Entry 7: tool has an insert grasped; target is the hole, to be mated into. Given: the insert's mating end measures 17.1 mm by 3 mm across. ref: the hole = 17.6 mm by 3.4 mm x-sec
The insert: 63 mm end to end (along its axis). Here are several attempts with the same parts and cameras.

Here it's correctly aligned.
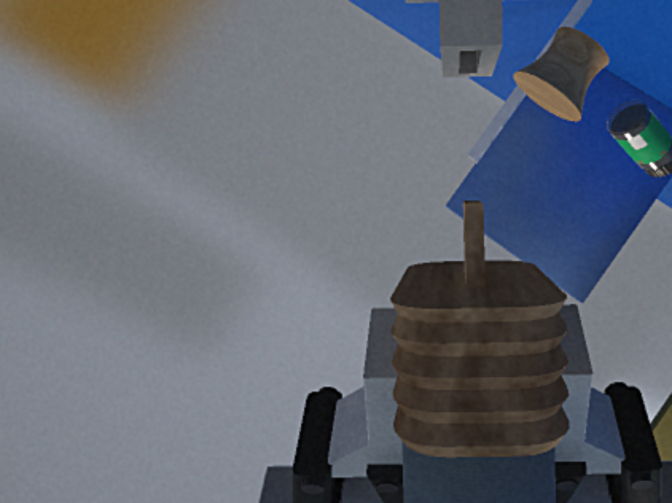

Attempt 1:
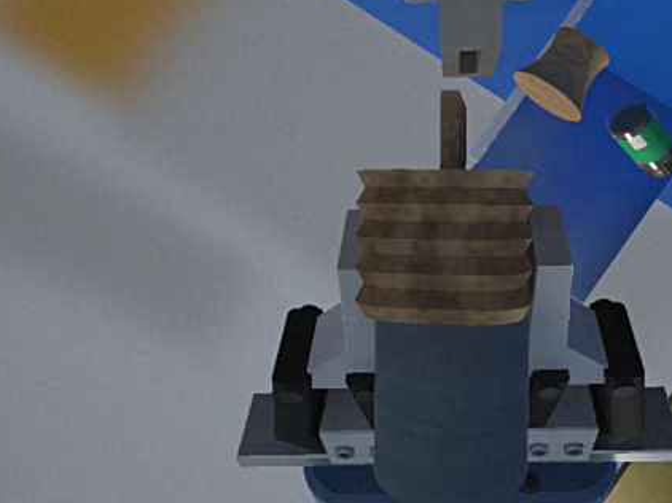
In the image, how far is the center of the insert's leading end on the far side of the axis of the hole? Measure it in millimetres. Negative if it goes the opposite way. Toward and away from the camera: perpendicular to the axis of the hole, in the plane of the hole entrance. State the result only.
0.1
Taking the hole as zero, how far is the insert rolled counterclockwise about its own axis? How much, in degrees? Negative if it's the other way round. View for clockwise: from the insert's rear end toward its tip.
5
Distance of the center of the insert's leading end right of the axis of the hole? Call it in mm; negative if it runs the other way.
-2.6
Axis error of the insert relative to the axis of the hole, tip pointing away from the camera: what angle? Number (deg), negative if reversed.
1
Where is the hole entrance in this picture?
(469, 63)
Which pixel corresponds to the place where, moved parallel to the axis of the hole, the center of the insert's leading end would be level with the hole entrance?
(454, 63)
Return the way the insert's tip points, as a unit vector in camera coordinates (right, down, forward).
[0.01, -1.00, 0.00]

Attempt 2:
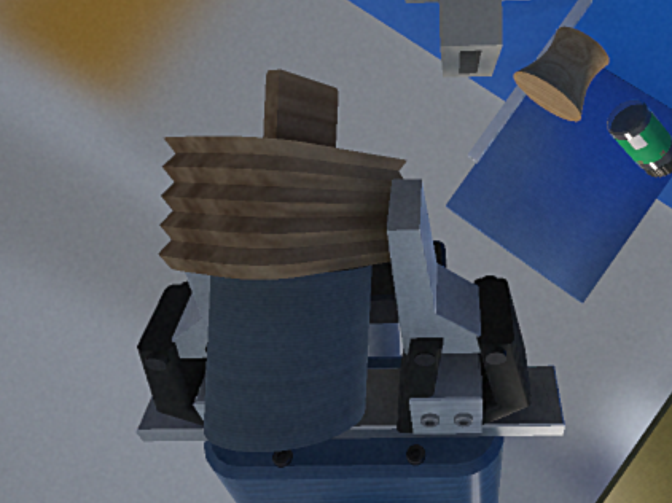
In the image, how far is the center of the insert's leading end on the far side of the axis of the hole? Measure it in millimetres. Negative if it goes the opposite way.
10.9
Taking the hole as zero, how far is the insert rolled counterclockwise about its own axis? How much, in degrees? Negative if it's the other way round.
24
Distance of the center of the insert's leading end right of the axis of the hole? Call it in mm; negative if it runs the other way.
-29.5
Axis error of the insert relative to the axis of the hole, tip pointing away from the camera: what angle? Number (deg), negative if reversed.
1
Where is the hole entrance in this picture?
(469, 63)
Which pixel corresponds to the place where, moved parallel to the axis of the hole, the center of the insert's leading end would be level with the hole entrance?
(304, 76)
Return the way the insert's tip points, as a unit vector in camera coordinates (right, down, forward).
[0.05, -1.00, 0.00]

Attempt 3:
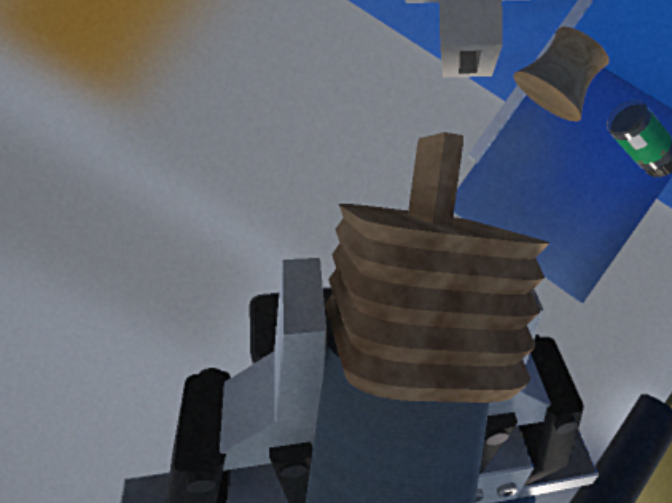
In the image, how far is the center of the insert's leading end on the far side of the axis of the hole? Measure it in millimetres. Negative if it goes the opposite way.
-7.6
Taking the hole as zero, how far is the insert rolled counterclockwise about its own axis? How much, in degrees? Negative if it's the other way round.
-17
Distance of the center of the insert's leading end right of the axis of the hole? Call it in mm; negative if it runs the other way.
-5.3
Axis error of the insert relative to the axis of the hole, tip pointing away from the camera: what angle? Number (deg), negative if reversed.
1
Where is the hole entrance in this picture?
(469, 63)
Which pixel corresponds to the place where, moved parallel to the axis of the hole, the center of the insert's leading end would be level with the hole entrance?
(437, 53)
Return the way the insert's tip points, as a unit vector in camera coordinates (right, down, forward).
[0.14, -0.99, -0.02]
